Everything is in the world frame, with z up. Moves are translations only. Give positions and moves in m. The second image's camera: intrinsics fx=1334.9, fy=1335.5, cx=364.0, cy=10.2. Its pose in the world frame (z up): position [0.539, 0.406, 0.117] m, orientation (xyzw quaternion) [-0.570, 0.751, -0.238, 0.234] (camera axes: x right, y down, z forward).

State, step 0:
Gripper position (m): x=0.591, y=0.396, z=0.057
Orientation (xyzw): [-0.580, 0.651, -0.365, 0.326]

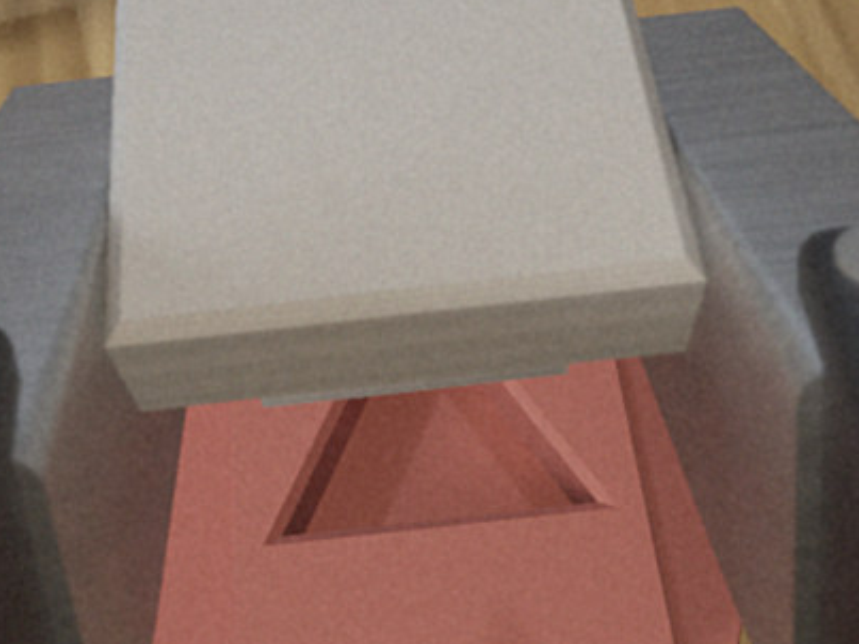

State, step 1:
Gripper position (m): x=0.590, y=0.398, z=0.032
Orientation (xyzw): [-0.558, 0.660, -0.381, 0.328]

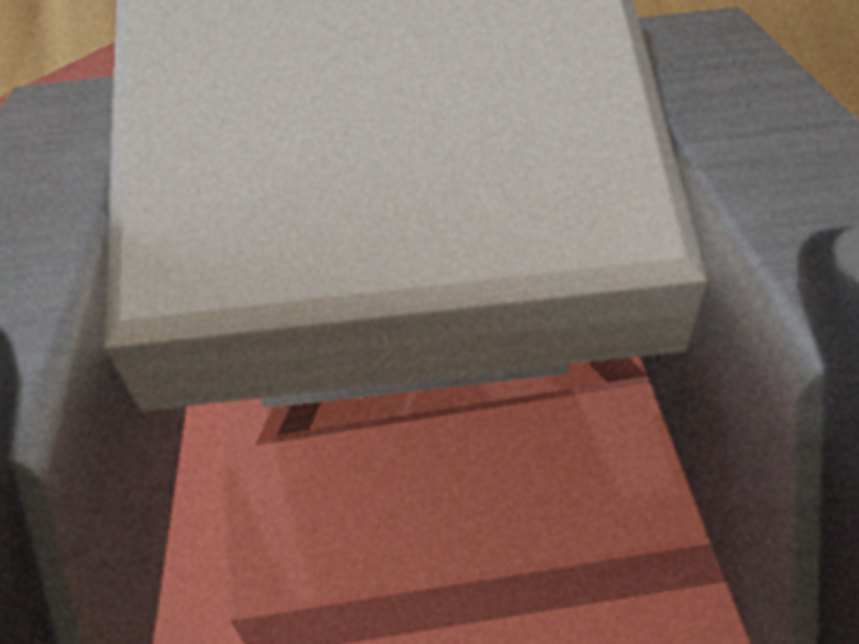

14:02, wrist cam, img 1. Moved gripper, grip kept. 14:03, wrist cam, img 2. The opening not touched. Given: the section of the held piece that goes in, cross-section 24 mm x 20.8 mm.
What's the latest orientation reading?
[-0.558, 0.660, -0.381, 0.328]

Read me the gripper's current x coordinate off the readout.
0.590 m

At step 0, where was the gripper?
x=0.591, y=0.396, z=0.057
